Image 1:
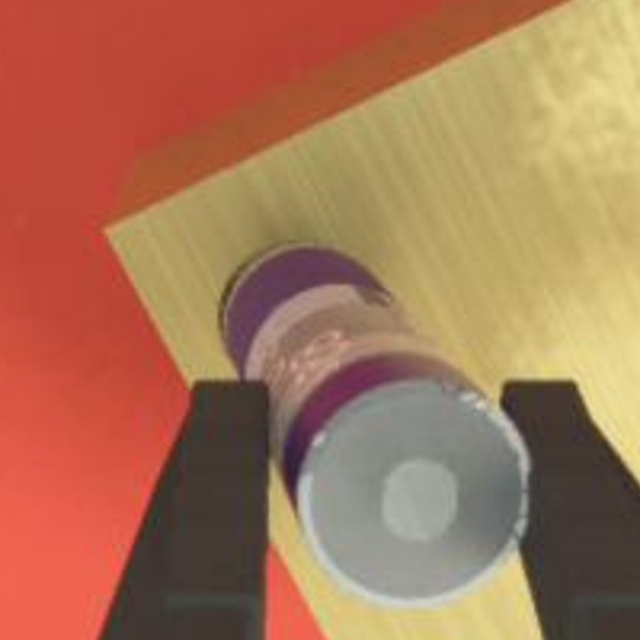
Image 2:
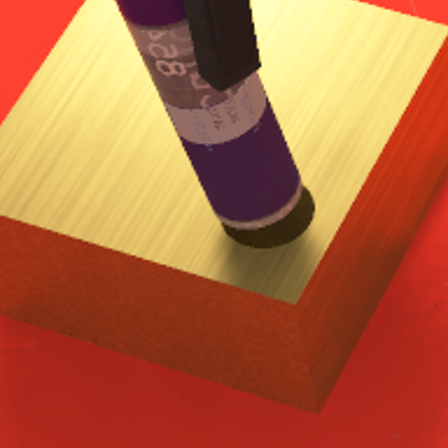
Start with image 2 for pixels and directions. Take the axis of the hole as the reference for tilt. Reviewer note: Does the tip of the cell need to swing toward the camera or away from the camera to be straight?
The tip needs to swing 4° away from the camera.
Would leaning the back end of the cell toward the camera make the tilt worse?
No
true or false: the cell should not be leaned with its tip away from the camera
false
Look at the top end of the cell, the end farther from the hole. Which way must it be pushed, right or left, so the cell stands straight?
Right
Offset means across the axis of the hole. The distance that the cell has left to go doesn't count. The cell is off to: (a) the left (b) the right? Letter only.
a
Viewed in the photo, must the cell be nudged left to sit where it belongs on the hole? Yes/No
No
